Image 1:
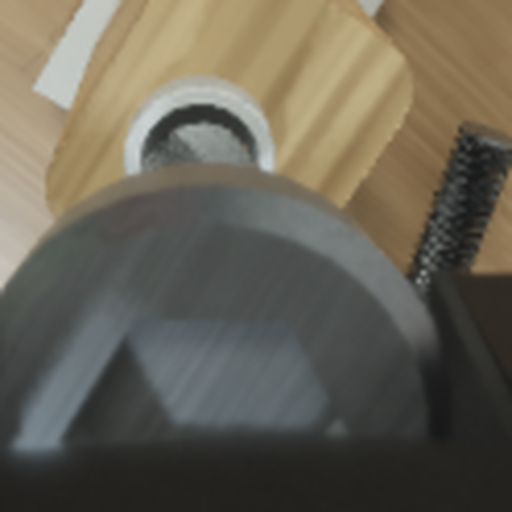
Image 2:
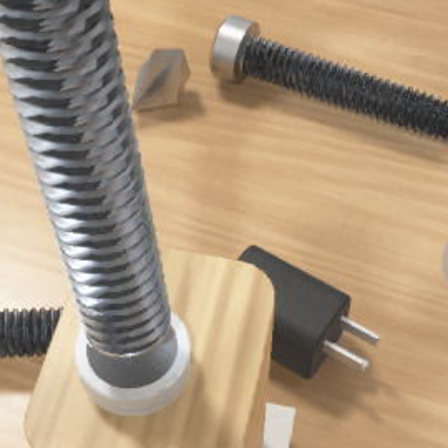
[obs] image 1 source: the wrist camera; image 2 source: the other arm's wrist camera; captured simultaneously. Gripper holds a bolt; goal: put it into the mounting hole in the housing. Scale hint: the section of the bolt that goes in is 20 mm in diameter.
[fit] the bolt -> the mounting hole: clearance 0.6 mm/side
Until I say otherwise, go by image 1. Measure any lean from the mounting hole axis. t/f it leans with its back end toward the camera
true
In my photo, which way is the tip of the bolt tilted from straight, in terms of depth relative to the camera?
Away from the camera
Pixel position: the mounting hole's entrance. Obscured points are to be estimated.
(200, 162)
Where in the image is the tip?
(201, 181)
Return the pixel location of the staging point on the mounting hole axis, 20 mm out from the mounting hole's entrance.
(201, 202)
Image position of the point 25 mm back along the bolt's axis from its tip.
(201, 204)
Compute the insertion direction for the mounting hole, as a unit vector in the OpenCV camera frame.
[0.00, -0.35, 0.94]
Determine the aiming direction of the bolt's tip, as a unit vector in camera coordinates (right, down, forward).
[0.01, -0.16, 0.99]
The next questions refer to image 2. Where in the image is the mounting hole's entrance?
(132, 347)
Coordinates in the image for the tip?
(128, 325)
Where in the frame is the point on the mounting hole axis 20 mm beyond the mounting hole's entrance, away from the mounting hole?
(123, 301)
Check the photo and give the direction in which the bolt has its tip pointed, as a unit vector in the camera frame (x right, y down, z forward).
[0.08, 0.67, 0.74]
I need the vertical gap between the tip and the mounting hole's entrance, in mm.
9.9
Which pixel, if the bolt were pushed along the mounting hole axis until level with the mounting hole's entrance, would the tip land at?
(132, 347)
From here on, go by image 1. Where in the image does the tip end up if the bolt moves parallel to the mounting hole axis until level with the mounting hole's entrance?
(200, 162)
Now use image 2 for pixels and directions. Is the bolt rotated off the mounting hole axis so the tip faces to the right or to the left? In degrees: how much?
2.1° right
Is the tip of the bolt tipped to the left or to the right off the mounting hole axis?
right
